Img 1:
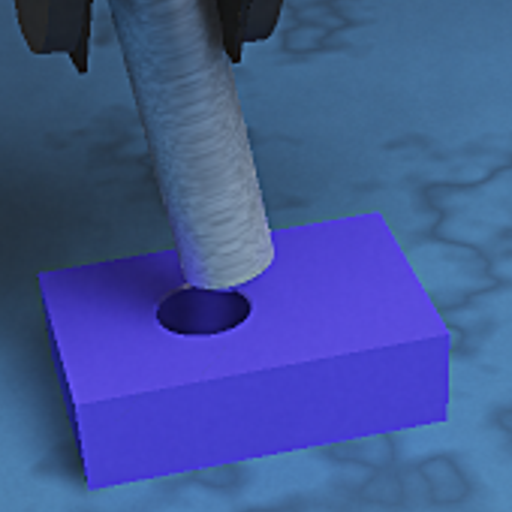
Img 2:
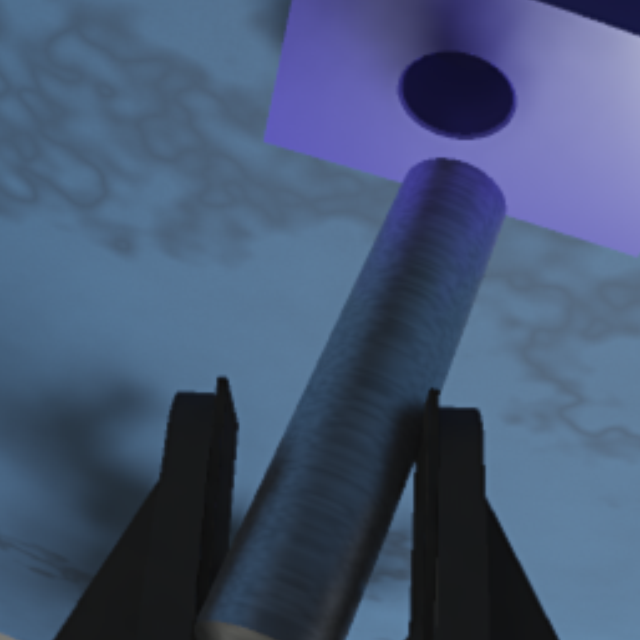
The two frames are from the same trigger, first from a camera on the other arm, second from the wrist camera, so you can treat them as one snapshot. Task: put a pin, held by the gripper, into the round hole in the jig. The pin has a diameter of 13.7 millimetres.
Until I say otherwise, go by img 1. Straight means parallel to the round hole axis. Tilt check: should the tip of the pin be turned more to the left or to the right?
left
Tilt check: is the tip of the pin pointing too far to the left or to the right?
right
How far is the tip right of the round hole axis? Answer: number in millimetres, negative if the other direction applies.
+5
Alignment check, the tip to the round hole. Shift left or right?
Left
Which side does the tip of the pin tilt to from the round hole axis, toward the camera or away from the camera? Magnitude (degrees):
Toward, 1°
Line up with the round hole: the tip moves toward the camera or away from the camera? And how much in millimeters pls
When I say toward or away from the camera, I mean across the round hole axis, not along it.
Away, 6 mm
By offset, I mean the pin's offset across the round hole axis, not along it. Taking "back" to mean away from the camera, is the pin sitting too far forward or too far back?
too far forward
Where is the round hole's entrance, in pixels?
(203, 307)
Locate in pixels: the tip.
(231, 273)
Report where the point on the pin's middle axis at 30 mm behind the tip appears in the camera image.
(180, 75)
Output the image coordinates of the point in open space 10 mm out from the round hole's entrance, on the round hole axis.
(197, 248)
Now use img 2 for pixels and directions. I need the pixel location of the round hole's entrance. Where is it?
(456, 97)
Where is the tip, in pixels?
(457, 190)
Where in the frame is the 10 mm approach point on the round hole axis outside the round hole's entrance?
(444, 152)
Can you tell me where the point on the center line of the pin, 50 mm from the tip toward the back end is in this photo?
(316, 525)
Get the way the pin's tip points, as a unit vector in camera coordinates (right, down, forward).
[0.34, -0.73, 0.59]
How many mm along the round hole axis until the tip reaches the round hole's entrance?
9 mm
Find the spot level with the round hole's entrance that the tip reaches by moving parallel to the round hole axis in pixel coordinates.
(467, 140)
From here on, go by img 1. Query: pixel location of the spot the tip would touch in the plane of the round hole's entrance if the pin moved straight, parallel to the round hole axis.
(235, 327)
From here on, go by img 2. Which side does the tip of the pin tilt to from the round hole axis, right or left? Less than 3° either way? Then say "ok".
Right
